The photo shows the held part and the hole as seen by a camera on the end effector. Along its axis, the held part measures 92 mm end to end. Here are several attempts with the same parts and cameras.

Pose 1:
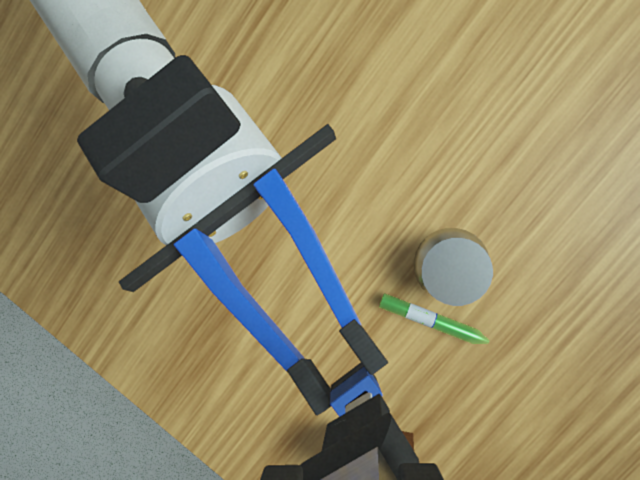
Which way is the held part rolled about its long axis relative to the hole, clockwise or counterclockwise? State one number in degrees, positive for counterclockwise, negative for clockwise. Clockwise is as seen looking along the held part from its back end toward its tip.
-5
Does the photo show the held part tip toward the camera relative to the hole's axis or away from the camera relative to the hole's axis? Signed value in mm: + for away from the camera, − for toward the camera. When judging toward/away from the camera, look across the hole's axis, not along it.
-4
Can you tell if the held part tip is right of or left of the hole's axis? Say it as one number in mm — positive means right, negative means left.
1
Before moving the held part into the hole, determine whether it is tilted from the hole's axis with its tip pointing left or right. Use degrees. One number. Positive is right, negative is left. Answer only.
4

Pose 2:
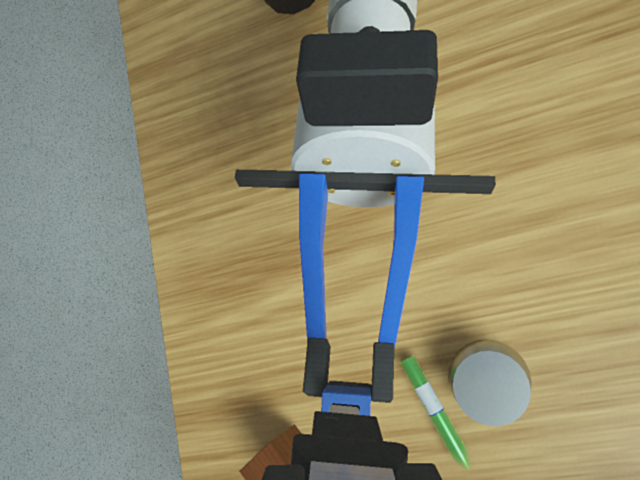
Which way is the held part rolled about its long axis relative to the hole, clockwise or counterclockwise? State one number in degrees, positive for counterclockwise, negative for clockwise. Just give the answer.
-2
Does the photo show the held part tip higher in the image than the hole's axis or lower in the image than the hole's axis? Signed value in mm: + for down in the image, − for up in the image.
-2
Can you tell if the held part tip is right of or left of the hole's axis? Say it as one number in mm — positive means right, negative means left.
0
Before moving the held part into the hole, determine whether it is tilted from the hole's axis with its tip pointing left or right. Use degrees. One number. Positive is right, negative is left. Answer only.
-5

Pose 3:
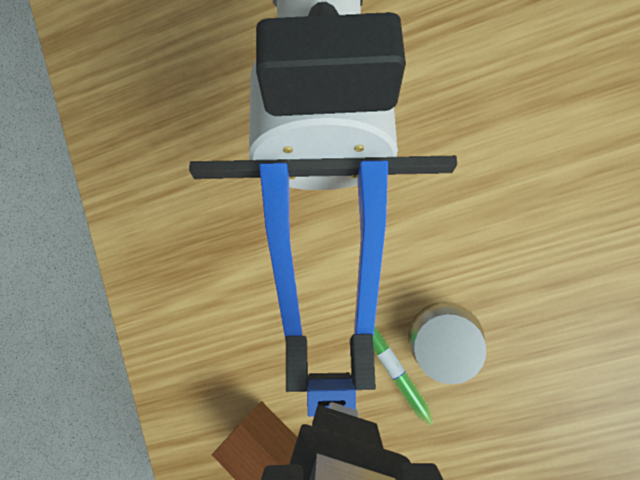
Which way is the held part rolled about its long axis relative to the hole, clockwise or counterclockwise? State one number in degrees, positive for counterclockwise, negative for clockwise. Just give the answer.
-18
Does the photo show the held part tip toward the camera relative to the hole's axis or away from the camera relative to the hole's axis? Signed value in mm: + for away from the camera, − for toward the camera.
-1
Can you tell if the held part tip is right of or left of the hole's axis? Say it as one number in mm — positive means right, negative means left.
4
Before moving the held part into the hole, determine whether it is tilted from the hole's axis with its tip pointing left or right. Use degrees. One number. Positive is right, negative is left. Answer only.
2

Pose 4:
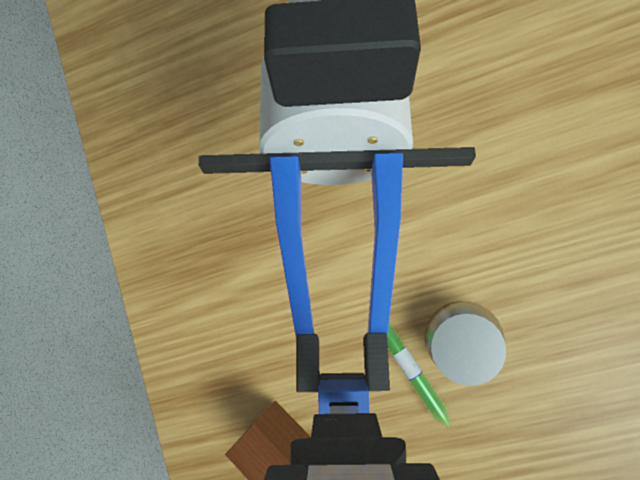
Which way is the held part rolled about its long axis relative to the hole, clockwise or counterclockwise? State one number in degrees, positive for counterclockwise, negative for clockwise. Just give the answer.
0
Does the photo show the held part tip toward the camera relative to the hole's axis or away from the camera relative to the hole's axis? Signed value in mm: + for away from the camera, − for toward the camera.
0
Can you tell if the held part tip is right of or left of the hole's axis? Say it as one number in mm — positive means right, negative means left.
0
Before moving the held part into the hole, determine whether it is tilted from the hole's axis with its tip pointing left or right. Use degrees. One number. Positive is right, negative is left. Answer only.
0

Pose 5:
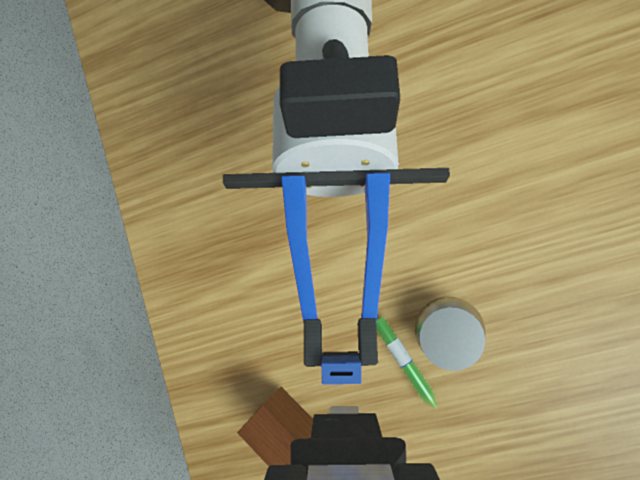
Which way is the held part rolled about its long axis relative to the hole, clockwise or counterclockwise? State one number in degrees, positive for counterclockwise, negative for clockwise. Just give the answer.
0
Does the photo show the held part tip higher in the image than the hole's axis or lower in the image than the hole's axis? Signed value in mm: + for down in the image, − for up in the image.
0
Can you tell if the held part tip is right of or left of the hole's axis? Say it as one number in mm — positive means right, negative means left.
0
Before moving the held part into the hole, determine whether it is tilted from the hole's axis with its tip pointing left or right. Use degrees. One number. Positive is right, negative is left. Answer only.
0

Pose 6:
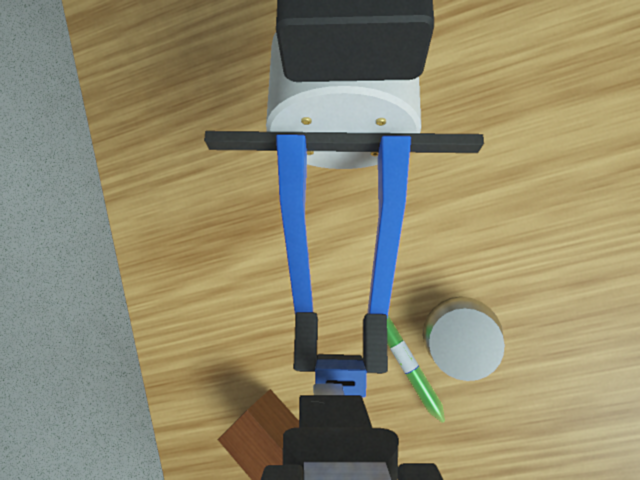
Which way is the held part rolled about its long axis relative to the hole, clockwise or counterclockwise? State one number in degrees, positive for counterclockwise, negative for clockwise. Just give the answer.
0
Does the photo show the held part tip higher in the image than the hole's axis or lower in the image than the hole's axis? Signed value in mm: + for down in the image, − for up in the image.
0
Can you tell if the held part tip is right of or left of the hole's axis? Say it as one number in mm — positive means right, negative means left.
-5
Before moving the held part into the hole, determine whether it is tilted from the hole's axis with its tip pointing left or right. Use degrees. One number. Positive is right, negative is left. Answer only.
-4

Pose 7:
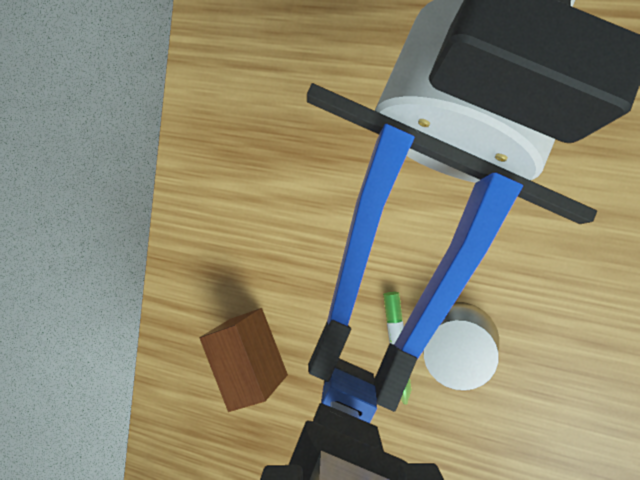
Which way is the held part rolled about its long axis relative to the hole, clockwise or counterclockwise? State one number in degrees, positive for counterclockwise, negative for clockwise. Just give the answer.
2
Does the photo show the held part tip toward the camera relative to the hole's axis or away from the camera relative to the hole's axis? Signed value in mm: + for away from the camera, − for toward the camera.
-1
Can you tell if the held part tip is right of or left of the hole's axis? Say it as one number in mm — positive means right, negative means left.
-2
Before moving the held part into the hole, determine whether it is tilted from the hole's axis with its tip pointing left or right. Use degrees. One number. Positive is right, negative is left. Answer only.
-2

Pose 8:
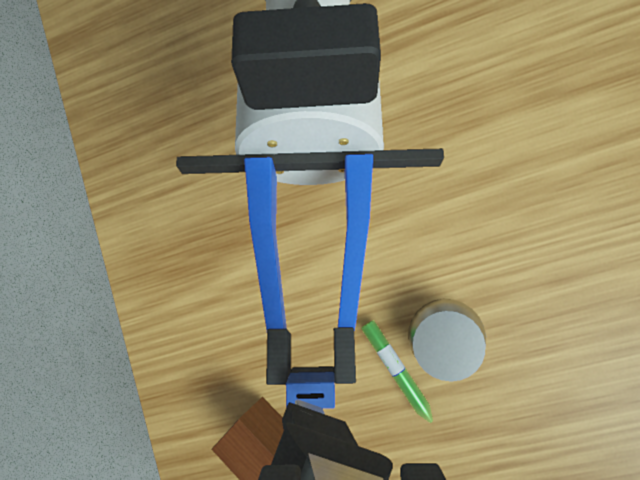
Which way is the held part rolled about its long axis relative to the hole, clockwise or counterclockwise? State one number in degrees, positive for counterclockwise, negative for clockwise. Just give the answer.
-23
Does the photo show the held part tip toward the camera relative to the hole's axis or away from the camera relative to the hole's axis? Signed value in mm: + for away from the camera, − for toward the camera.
0
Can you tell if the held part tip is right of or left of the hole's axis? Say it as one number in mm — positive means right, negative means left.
0
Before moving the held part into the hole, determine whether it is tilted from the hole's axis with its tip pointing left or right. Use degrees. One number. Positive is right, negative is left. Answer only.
-10
